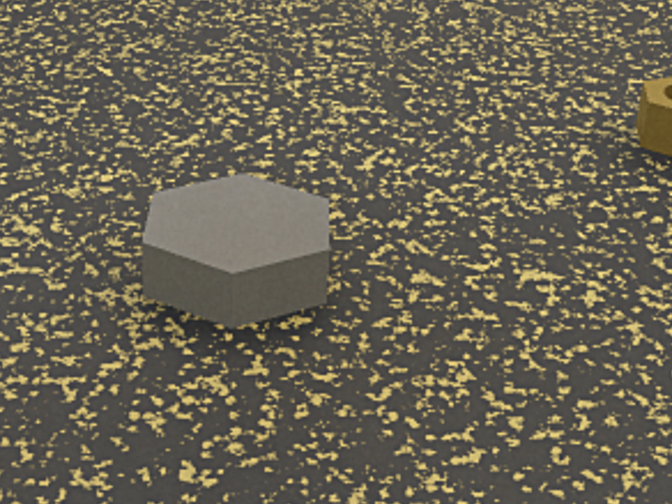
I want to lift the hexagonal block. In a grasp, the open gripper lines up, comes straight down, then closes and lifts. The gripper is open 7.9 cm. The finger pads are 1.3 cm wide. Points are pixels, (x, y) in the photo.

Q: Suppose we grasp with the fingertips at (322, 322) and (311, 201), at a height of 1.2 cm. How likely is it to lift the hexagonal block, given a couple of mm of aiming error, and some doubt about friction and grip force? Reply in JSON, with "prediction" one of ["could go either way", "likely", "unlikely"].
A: {"prediction": "could go either way"}
